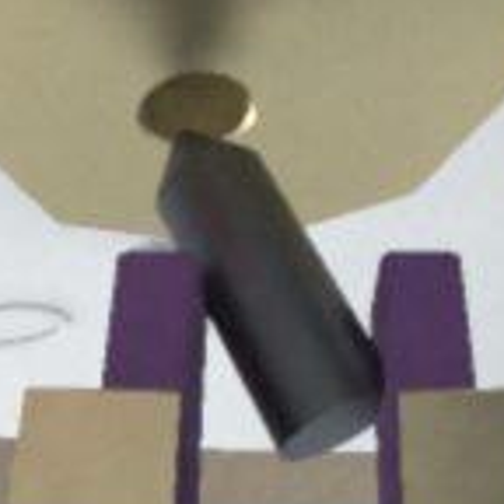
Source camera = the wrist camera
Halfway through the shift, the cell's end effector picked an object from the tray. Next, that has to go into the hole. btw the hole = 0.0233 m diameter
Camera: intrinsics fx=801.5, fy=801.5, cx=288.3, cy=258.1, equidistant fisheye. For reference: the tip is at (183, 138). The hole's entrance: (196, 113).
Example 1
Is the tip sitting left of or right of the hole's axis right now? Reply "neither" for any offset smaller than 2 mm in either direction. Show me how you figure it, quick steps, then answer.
Tip at (183, 138), hole at (196, 113)
Gap along the axis ≈ 9.1 mm
Pushed straight in, it lands at (180, 104)
Its miss has a component of 15.6 px left
Scale that way ≈ 4.79 px/mm
Offset = 15.6 / 4.79 = 3.3 mm
Final answer: left

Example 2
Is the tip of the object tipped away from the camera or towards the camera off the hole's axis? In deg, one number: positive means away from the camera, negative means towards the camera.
1
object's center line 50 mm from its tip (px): (296, 343)
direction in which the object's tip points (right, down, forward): [-0.45, -0.77, 0.46]
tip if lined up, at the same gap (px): (200, 146)
